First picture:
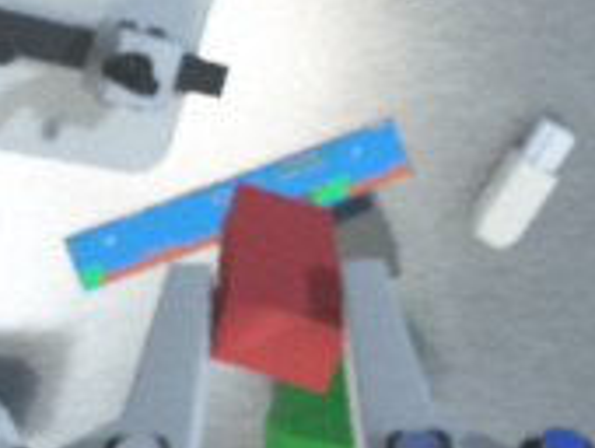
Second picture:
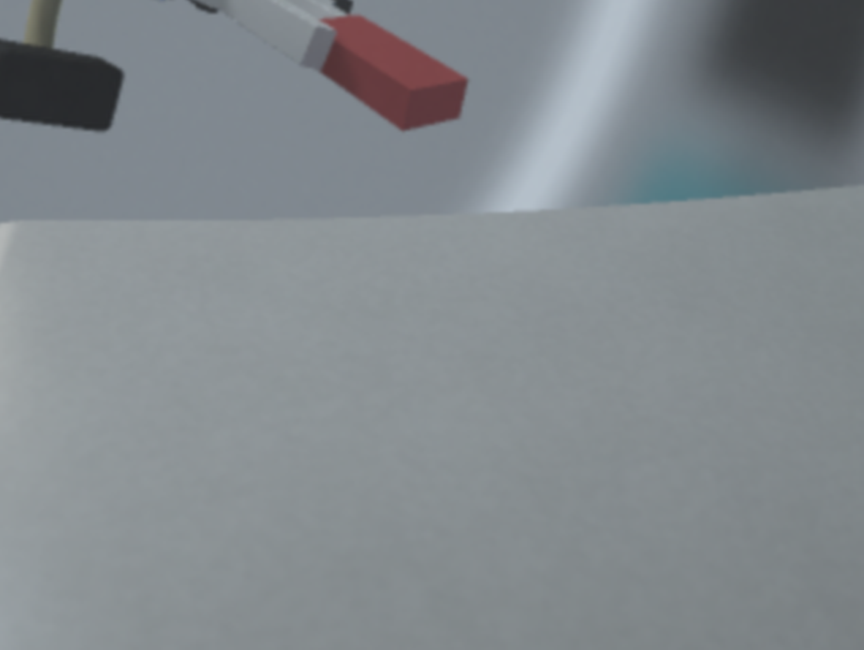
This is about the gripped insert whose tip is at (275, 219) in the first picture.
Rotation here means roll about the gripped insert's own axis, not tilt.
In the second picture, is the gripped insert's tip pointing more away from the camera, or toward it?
Toward

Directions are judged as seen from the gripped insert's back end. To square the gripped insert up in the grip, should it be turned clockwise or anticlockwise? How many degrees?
18.8 degrees anticlockwise
